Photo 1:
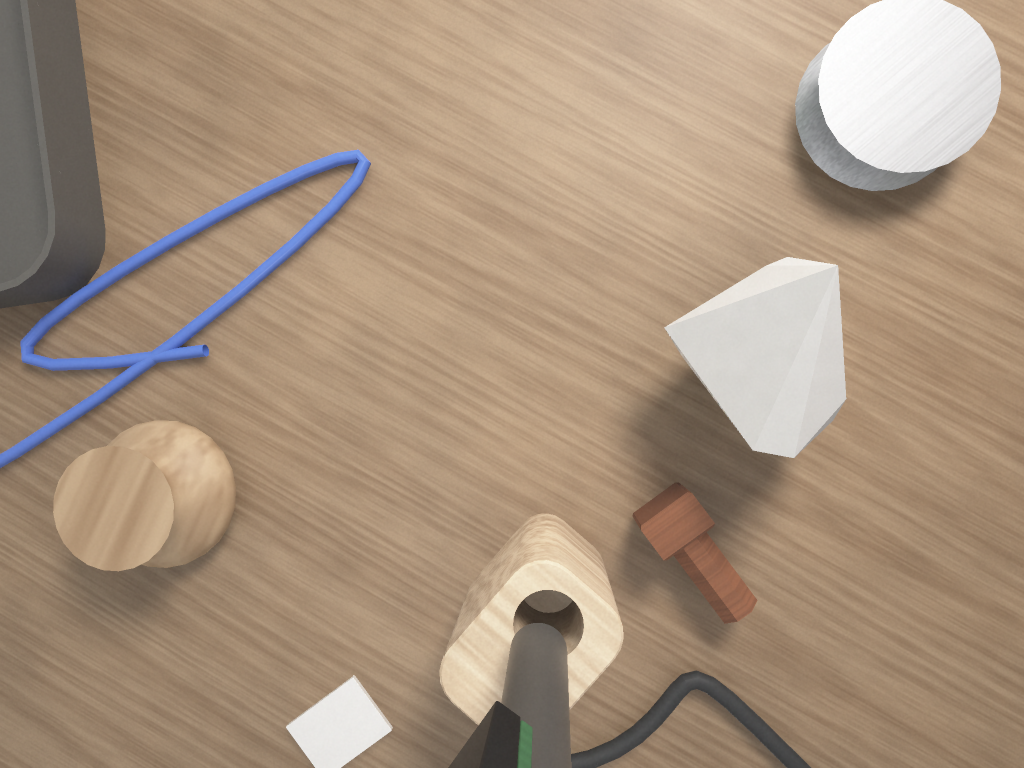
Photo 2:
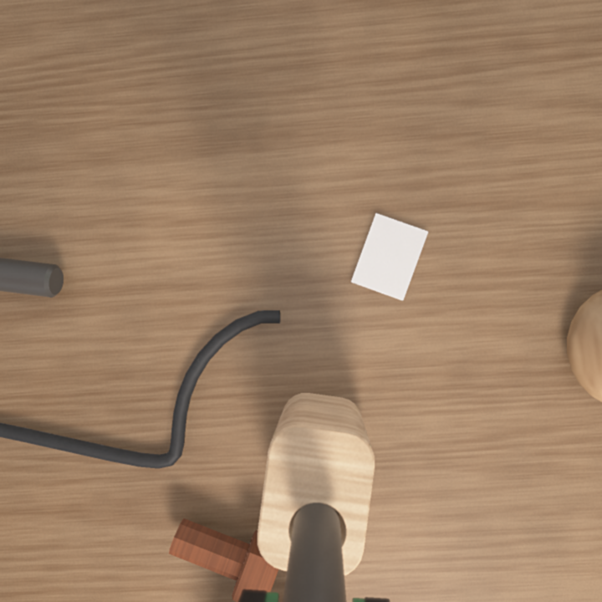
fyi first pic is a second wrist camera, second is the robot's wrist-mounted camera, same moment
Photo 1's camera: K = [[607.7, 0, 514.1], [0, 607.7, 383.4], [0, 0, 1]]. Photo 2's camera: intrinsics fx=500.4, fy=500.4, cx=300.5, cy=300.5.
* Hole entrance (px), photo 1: (548, 625)
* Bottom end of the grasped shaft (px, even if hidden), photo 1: (538, 648)
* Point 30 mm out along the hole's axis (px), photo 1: (548, 680)
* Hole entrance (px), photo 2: (317, 531)
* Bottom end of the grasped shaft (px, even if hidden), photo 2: (316, 524)
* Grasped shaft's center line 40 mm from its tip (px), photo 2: (314, 595)
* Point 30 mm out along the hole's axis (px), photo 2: (315, 582)
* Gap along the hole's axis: 5.3 mm
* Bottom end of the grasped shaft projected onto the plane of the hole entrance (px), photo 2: (317, 516)
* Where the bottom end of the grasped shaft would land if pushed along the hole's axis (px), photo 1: (539, 639)
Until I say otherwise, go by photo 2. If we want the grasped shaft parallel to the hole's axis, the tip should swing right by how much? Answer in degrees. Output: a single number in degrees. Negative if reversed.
0
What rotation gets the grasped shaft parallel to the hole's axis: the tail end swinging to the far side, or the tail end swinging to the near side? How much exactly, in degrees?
Far side, 1°
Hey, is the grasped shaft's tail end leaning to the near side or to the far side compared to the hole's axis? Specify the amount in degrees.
Near side, 1°
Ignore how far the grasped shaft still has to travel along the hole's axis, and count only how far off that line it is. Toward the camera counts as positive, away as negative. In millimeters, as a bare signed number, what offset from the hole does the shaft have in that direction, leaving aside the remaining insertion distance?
4.7
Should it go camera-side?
No.
